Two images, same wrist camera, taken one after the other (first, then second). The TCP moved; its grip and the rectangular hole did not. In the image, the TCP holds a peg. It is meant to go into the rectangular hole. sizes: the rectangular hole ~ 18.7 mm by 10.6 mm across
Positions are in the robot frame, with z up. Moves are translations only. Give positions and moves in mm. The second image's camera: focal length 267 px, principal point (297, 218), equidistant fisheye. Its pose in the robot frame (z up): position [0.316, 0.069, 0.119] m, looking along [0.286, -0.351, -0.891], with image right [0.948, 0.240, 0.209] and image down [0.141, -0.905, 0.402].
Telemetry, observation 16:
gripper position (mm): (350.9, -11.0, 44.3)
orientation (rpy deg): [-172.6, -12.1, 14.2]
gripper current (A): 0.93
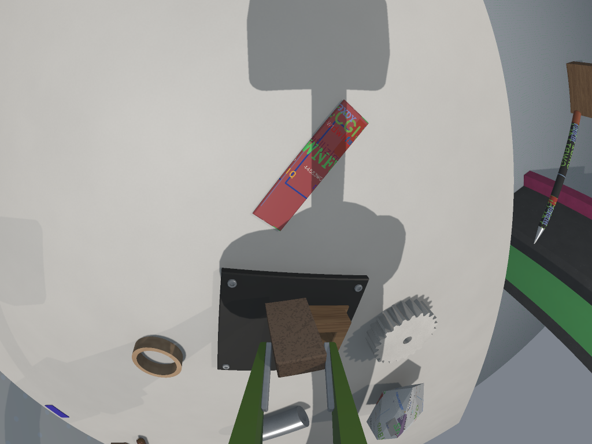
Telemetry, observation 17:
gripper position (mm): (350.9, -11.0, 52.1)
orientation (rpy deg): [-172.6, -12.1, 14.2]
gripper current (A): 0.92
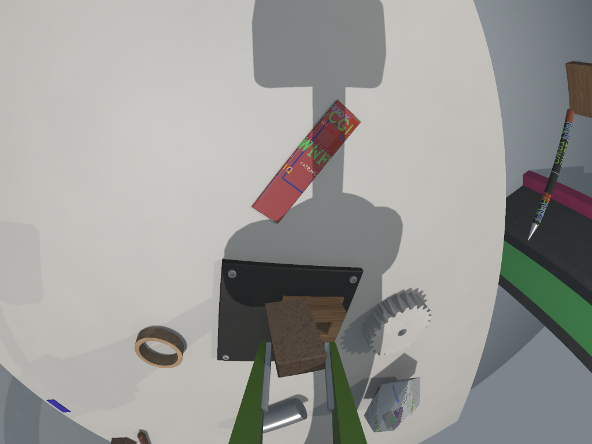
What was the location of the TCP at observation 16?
(350.9, -11.0, 44.3)
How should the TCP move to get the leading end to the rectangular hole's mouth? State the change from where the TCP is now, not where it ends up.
(23.3, -23.9, -9.0)
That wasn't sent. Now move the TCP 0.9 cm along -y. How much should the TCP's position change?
(0.0, -9.0, 0.0)
